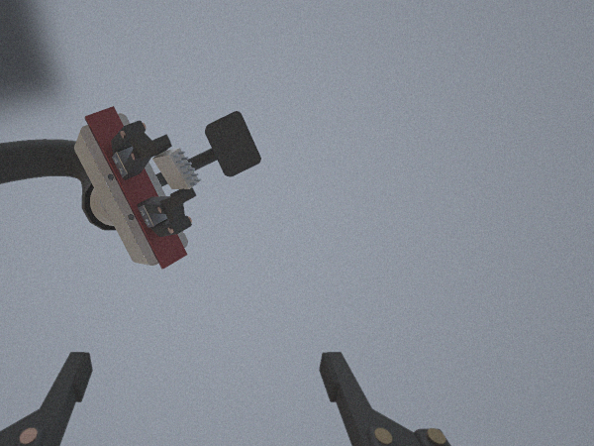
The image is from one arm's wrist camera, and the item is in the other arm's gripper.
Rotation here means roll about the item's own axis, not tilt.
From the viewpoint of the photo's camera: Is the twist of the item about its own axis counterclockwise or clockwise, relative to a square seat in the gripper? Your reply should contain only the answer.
counterclockwise

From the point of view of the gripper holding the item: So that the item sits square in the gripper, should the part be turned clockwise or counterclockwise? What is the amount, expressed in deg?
counterclockwise, 10 degrees

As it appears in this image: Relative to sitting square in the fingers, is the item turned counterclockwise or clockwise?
counterclockwise
